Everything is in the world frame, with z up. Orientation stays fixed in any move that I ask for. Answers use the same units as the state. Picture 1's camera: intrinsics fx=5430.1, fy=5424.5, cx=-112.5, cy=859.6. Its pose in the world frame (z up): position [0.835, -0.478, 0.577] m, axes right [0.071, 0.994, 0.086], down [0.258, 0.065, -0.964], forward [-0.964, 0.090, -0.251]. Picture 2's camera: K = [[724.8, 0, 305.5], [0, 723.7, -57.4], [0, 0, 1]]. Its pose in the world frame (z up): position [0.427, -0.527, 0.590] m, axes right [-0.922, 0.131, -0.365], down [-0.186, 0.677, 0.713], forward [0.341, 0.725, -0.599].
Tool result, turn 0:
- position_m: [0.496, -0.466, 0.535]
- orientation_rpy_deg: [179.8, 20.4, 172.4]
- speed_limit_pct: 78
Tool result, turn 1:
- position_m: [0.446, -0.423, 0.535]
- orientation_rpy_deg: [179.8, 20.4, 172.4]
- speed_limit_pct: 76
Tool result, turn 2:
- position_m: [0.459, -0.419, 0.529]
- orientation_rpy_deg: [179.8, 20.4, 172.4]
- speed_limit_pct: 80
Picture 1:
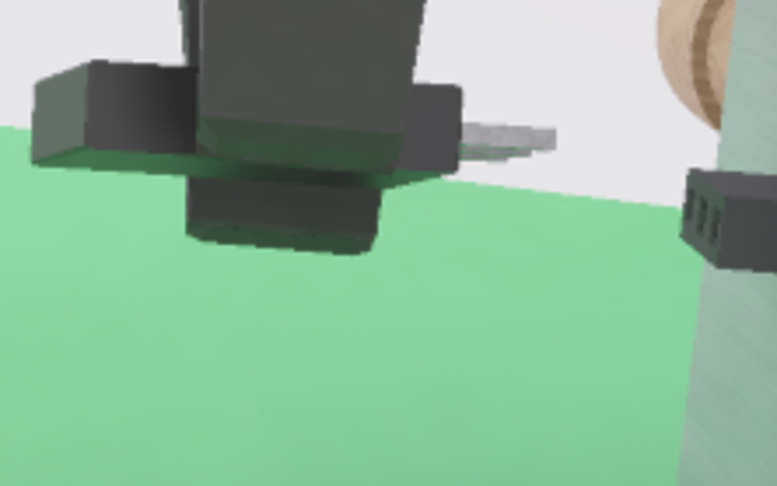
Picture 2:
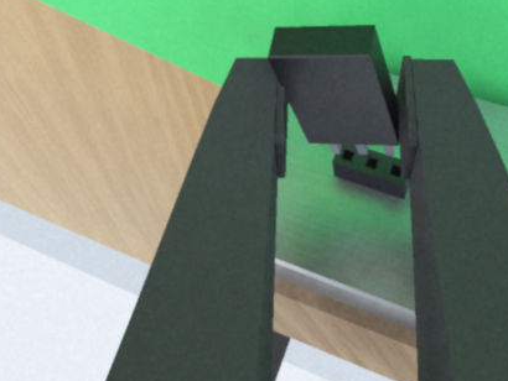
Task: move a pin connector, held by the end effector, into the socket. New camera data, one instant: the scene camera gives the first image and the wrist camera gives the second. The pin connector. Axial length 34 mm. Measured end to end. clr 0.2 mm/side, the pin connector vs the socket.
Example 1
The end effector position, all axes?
[0.459, -0.419, 0.529]

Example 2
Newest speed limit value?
80%

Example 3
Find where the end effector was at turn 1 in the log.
[0.446, -0.423, 0.535]
